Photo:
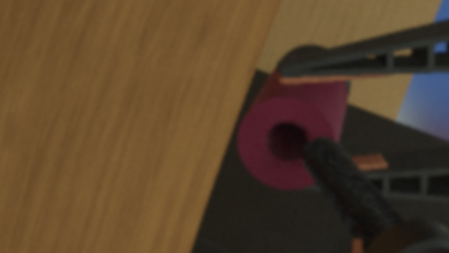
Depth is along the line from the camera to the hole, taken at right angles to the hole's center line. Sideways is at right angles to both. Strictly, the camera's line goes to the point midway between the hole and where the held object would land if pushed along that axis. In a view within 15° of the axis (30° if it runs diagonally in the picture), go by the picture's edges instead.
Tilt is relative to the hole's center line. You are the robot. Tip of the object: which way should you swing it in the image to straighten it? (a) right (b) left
a
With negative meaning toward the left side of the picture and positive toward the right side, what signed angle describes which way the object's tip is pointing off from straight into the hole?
-21°
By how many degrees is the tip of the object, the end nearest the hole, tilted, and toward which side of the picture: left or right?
21° to the left
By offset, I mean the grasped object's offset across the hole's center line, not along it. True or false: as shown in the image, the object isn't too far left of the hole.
True
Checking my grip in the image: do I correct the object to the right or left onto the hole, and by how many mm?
Left, 9.0 mm
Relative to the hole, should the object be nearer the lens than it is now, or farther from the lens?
Farther
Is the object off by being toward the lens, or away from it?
Toward the lens, 4.5 mm.
